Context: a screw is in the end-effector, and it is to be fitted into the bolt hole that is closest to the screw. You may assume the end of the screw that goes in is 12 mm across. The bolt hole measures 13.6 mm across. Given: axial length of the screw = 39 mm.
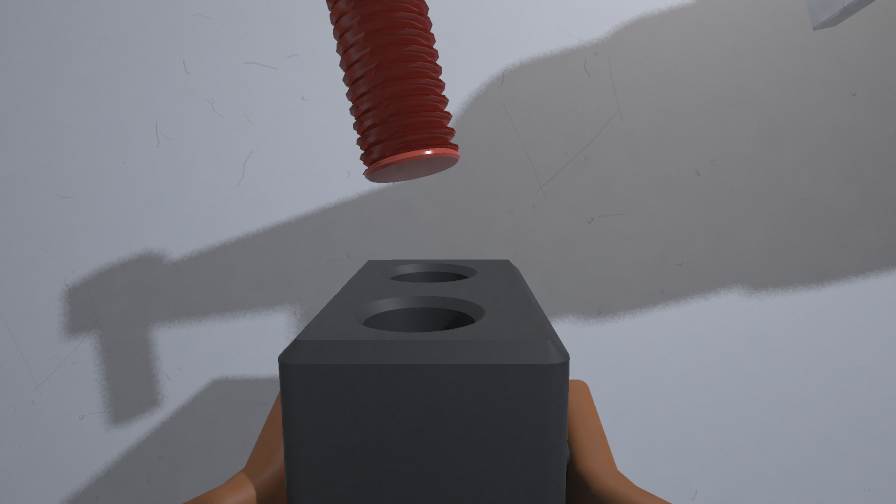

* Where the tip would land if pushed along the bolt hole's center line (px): (415, 308)
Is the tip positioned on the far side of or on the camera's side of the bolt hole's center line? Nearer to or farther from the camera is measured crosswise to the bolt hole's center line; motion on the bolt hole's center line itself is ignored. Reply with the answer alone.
Far side
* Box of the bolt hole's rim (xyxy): [362, 298, 474, 328]
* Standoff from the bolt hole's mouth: 17 mm
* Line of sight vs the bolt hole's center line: 74 degrees
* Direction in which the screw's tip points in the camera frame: [0.21, 0.98, -0.04]
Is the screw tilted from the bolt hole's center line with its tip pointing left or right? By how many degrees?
Right, 11 degrees
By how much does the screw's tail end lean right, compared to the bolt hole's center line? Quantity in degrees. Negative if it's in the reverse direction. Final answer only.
-11
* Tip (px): (413, 170)
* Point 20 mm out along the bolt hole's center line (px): (416, 143)
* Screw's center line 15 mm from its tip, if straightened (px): (411, 37)
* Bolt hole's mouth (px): (419, 311)
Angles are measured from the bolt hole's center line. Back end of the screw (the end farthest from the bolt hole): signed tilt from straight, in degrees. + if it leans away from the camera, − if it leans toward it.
12°
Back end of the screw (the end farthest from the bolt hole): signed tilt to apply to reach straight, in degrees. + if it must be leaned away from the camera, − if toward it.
-12°
